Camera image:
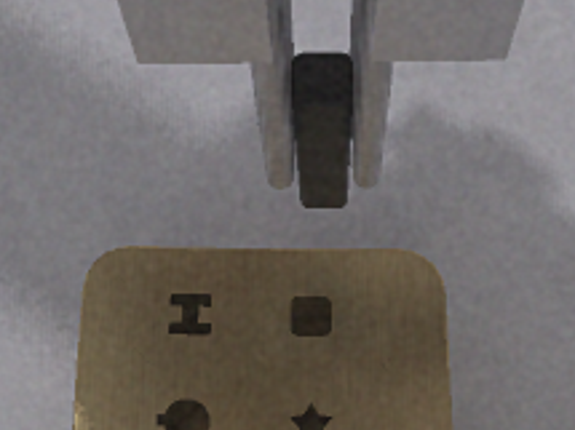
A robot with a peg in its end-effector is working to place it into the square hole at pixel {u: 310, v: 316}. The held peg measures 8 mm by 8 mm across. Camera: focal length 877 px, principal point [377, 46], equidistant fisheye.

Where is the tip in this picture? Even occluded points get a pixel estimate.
[323, 187]
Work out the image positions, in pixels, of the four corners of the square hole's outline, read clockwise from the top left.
[290, 295], [331, 296], [331, 336], [289, 336]
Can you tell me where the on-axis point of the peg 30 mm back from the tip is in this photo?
[322, 110]
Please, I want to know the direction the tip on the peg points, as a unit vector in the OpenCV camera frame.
[-0.05, 0.50, 0.86]
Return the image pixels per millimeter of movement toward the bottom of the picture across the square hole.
4.8
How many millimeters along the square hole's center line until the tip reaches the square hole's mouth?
Can't tell exactly when looking along the axis: roughly 26 to 45 mm. A side view would settle it.
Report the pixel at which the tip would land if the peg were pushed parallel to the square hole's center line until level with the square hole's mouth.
[325, 248]
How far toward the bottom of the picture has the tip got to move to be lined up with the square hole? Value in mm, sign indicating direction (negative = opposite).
14.6
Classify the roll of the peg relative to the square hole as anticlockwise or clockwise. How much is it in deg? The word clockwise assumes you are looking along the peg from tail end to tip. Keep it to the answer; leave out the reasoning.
Anticlockwise, 1°
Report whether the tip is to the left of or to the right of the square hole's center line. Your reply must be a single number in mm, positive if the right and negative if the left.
2.6
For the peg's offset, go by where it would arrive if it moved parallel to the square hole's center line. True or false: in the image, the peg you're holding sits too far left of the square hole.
False
